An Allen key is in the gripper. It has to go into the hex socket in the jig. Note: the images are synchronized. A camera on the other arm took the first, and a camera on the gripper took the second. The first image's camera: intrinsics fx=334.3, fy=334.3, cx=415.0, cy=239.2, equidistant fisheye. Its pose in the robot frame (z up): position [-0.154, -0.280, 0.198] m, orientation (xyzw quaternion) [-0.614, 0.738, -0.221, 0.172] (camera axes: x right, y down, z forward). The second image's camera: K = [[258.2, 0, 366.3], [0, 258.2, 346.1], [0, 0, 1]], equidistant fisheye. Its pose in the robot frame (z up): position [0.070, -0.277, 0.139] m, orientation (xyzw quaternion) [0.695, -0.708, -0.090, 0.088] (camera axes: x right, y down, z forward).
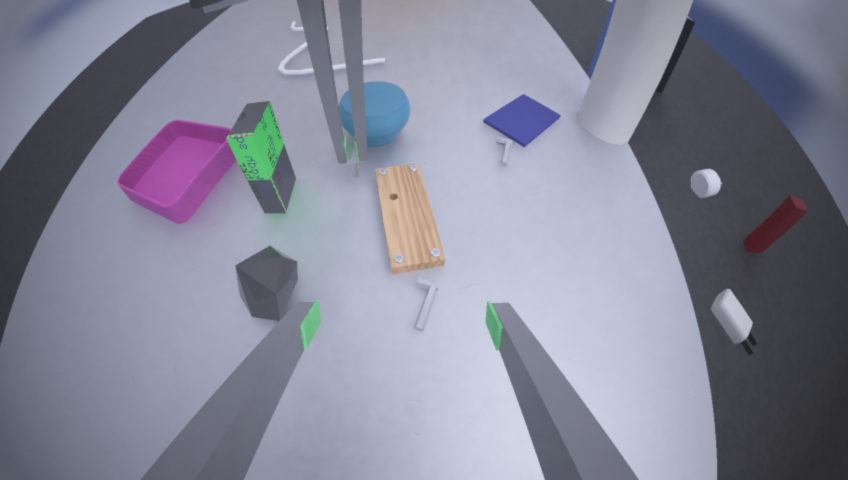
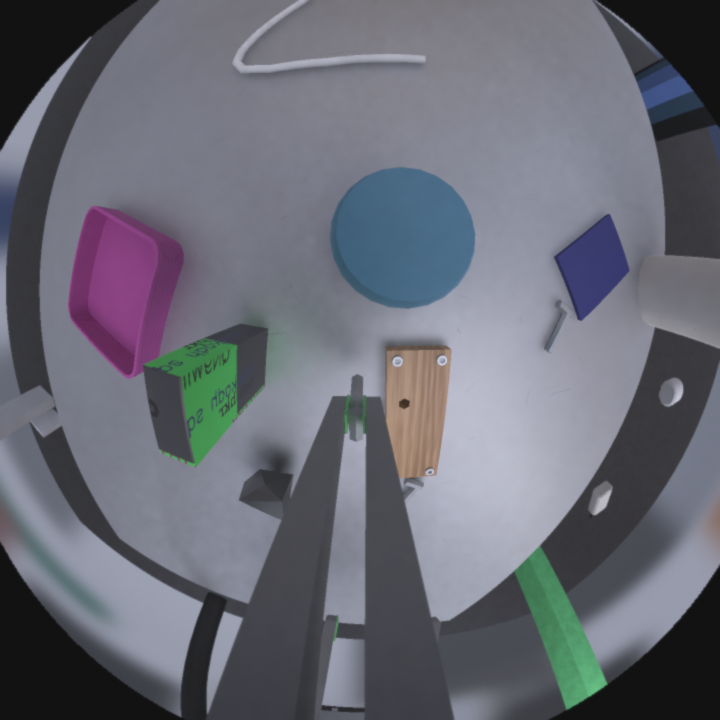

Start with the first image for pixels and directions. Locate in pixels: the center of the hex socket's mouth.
(393, 196)
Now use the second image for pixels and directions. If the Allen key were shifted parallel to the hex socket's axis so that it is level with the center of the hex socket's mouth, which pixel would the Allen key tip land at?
(358, 373)
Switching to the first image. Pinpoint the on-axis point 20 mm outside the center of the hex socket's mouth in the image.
(392, 178)
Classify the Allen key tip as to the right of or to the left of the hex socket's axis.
Left
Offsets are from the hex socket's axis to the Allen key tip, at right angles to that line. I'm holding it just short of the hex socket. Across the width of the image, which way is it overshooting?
To the left.
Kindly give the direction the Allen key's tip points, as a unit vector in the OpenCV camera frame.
[-0.05, 0.41, 0.91]
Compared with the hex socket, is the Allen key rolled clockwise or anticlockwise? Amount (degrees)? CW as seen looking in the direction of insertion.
1° clockwise
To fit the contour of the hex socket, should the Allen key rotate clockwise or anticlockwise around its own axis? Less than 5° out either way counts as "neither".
neither
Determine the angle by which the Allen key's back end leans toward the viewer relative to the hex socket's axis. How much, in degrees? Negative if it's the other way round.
9
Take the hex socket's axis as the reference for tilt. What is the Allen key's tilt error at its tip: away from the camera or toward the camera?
The tip is off by 9° away from the camera.
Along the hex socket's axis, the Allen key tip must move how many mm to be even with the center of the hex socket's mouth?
8.6 mm
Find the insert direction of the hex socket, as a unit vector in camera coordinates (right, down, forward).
[-0.02, 0.54, 0.84]
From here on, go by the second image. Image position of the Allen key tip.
(357, 379)
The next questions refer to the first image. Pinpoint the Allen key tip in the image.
(355, 175)
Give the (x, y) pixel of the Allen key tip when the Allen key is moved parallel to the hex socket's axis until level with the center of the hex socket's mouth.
(357, 182)
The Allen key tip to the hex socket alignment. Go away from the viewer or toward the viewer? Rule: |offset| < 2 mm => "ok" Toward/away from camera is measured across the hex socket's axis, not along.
Toward
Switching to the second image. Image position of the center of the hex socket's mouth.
(404, 403)
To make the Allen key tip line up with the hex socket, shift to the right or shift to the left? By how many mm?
22.9 mm right
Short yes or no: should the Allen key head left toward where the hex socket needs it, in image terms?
No
